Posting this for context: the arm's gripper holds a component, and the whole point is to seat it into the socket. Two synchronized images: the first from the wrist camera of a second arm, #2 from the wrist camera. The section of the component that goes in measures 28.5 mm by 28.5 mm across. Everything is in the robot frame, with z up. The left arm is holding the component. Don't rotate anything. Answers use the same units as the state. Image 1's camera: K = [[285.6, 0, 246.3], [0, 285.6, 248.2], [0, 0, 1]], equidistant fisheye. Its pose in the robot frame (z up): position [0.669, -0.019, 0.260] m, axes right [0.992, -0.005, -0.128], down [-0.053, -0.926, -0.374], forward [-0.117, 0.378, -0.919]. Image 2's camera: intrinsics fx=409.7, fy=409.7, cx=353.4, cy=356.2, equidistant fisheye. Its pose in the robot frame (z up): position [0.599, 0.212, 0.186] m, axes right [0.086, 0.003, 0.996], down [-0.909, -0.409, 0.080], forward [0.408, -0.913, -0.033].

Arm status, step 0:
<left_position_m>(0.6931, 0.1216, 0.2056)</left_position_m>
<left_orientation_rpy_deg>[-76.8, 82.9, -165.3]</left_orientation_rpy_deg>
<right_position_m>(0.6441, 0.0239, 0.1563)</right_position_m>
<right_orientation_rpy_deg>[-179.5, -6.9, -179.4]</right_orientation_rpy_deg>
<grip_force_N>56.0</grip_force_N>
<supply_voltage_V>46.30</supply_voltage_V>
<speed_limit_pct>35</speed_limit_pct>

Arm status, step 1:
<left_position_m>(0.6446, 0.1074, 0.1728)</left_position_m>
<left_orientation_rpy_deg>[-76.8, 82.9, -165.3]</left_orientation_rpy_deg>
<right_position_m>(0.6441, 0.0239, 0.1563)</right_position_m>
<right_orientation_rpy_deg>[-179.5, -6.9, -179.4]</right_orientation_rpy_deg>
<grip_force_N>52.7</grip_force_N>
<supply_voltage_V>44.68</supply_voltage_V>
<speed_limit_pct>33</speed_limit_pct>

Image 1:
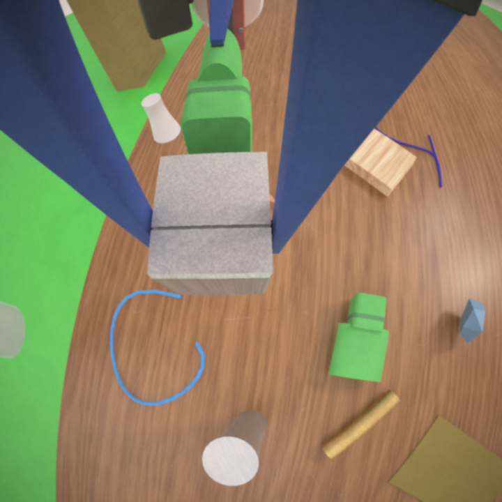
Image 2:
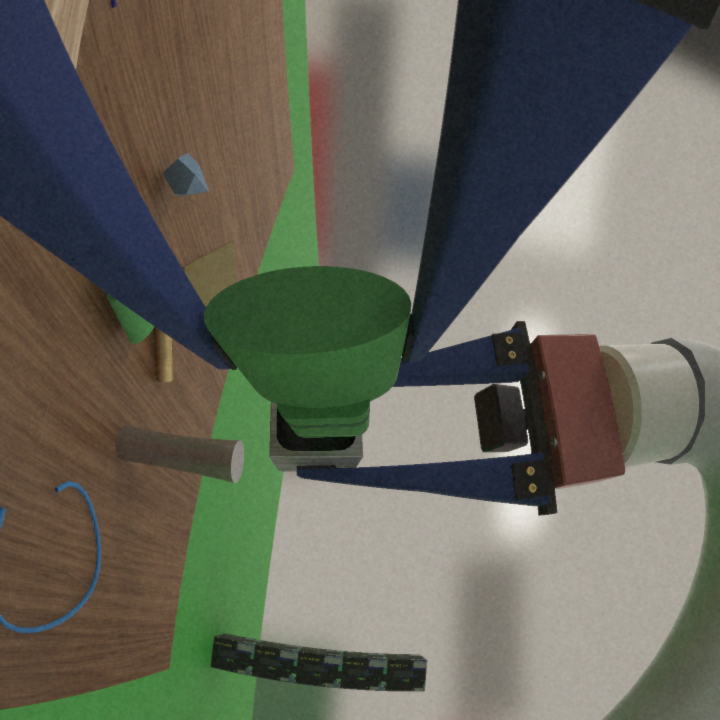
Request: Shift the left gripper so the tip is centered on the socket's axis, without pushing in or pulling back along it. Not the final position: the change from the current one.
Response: (-0.0007, 0.0005, -0.0053)
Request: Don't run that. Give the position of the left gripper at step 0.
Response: (0.6931, 0.1216, 0.2056)
